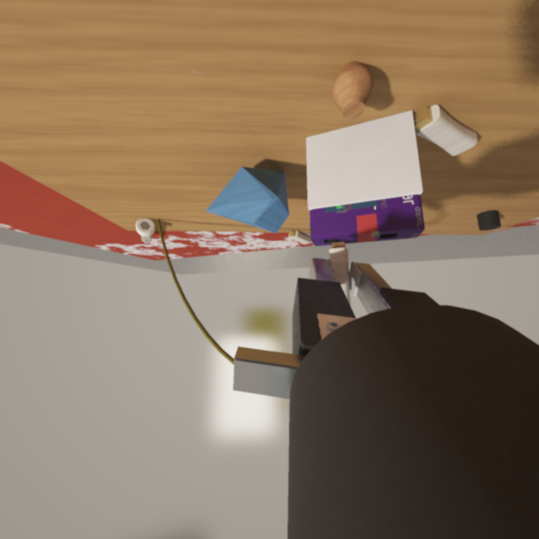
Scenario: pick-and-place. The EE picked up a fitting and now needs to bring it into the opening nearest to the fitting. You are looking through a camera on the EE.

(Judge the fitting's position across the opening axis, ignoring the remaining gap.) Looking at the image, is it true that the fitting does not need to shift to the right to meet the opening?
Yes
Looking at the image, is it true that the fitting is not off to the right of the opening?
No
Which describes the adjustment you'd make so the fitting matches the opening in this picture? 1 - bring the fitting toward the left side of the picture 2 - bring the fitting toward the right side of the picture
1
